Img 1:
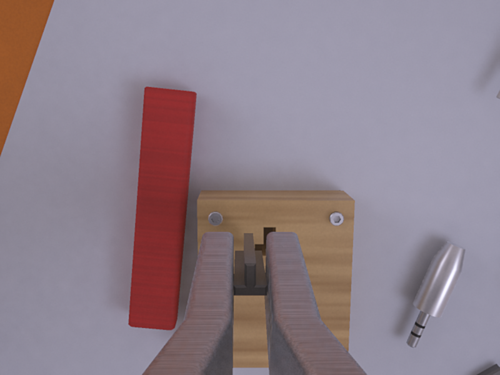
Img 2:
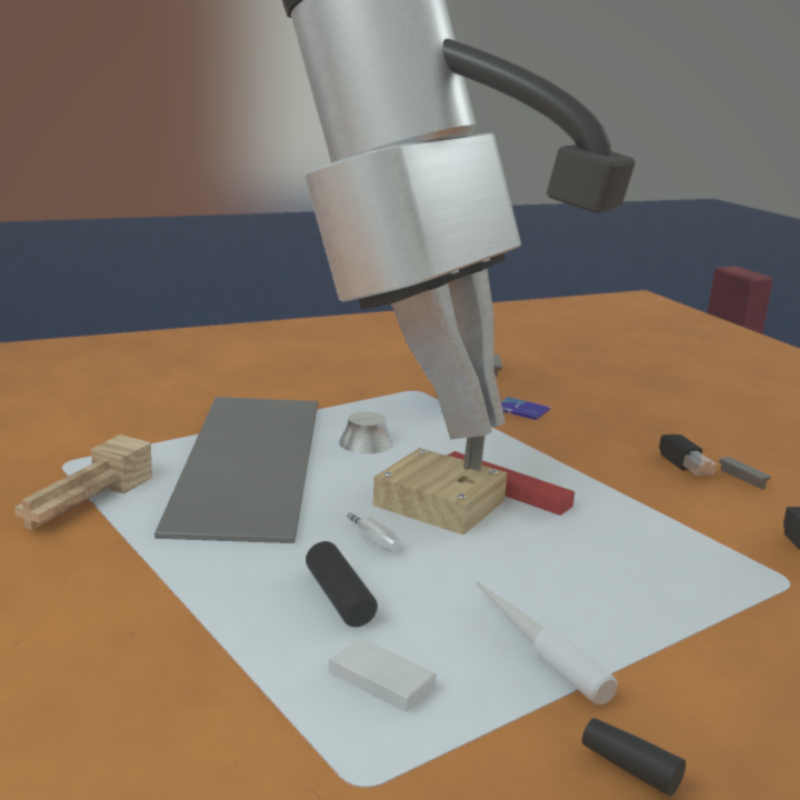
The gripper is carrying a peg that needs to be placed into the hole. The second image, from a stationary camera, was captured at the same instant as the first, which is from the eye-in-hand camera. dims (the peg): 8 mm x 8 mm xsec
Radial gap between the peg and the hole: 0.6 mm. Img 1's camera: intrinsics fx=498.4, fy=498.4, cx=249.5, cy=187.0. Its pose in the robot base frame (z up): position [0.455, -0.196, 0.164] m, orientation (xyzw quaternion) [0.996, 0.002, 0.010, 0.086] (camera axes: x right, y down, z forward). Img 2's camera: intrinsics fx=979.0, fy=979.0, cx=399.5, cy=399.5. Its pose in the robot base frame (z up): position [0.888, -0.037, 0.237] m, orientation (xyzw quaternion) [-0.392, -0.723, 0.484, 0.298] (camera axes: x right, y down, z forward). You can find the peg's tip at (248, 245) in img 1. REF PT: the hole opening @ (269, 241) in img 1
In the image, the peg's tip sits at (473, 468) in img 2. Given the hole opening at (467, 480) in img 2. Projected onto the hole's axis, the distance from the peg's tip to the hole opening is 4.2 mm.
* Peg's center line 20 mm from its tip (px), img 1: (249, 266)
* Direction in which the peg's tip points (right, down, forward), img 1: [-0.02, -0.14, 0.99]
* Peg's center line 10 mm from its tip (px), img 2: (475, 451)
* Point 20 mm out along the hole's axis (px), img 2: (470, 445)
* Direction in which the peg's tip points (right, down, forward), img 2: [-0.08, 0.93, 0.37]
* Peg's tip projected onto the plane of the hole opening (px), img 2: (472, 476)
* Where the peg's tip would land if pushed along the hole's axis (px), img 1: (248, 241)
